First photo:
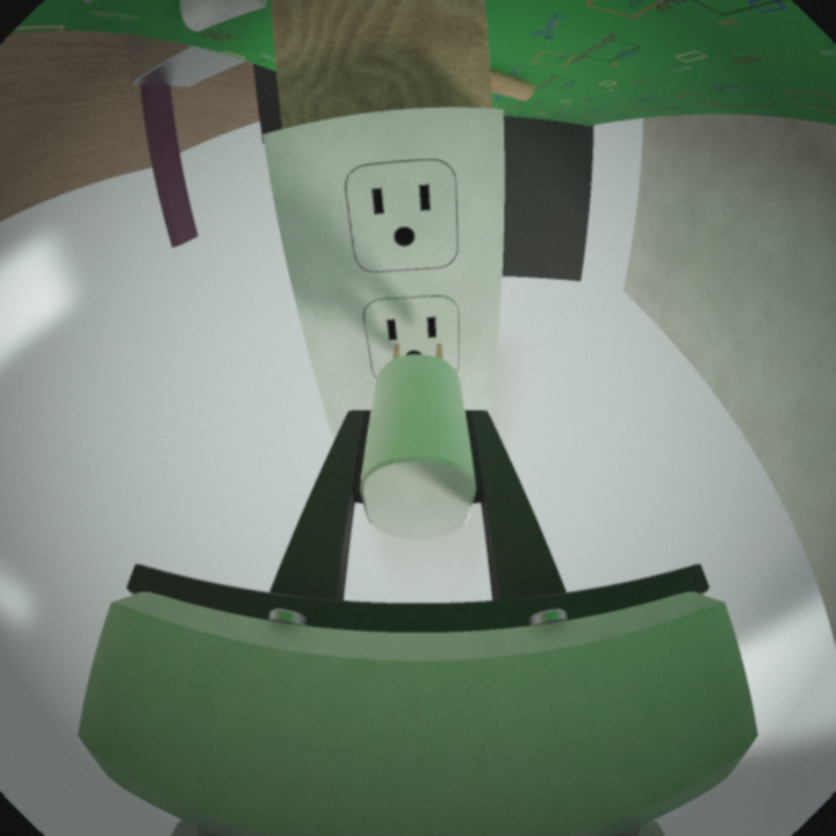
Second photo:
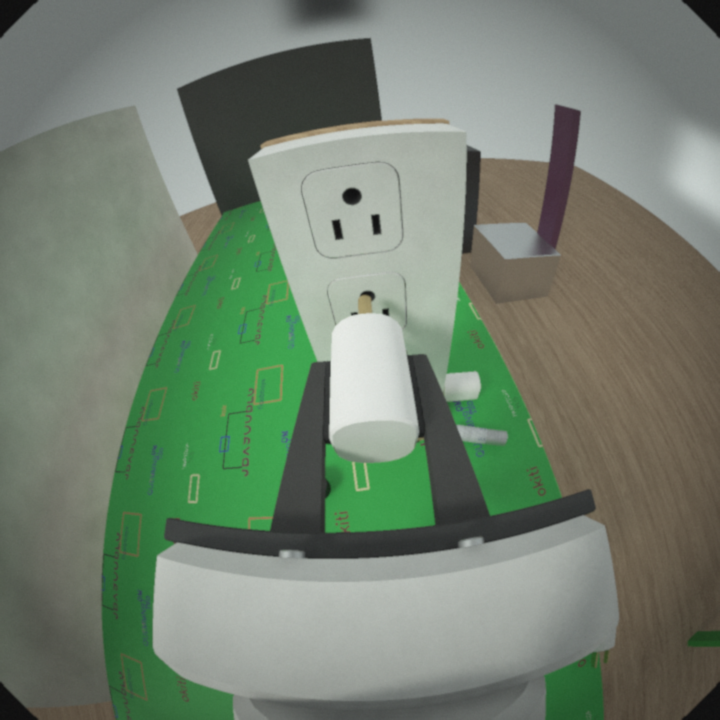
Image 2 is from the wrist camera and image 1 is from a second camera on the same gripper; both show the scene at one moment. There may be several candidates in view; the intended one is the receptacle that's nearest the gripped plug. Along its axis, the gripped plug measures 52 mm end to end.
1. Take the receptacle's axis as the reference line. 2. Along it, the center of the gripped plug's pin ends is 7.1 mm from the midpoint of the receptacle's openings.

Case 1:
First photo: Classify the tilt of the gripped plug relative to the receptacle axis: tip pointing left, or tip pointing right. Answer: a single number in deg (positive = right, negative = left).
0.0
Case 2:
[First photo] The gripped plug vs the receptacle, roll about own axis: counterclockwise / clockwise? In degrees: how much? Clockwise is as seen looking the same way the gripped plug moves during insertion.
3.5 degrees clockwise
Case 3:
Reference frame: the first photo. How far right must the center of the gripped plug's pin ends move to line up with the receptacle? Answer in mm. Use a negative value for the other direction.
-1.7
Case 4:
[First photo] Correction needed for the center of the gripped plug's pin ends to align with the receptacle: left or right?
left
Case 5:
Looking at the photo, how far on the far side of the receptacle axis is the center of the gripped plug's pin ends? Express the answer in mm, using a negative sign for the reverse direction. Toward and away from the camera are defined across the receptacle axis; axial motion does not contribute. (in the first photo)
4.5
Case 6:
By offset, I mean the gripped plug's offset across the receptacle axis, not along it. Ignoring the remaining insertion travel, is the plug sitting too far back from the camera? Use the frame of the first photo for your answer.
Yes.
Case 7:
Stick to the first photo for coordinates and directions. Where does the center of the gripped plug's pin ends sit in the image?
(417, 365)
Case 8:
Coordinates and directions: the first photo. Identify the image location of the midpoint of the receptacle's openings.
(412, 342)
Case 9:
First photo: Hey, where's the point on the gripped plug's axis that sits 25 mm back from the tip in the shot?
(417, 418)
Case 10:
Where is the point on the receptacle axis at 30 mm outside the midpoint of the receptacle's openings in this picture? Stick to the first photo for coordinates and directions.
(411, 399)
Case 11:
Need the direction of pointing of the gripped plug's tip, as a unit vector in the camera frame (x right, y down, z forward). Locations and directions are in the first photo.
[0.00, -0.66, 0.75]
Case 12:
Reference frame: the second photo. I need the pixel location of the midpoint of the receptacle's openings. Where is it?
(369, 307)
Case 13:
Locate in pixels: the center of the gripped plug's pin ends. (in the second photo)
(365, 311)
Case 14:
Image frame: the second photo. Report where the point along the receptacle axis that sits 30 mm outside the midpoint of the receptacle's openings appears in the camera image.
(374, 367)
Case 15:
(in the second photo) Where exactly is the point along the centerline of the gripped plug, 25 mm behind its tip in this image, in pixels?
(369, 364)
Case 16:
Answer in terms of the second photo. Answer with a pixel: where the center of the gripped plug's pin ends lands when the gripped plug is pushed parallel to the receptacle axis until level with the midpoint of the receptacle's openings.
(364, 299)
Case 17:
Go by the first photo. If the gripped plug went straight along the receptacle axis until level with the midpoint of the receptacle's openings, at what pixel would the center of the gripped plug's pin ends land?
(417, 354)
